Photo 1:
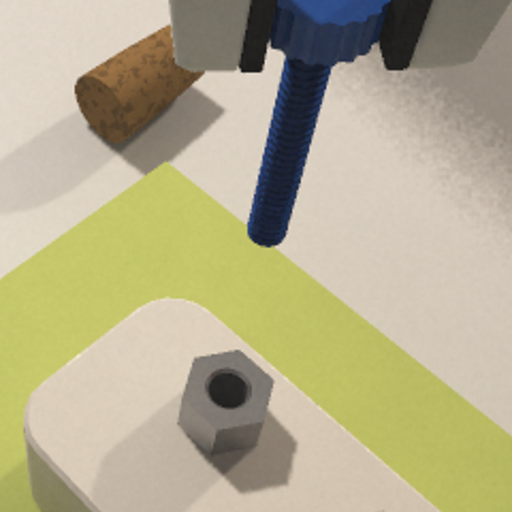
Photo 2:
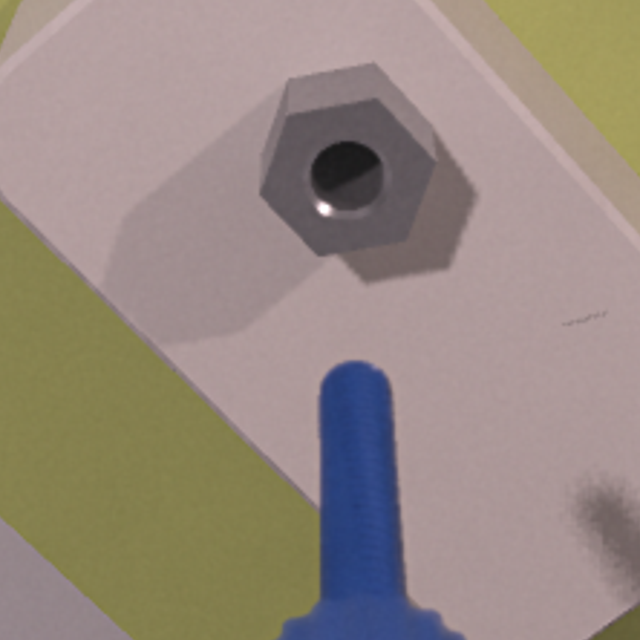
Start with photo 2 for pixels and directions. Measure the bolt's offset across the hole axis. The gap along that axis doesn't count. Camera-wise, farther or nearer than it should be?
Nearer
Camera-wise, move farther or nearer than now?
Farther
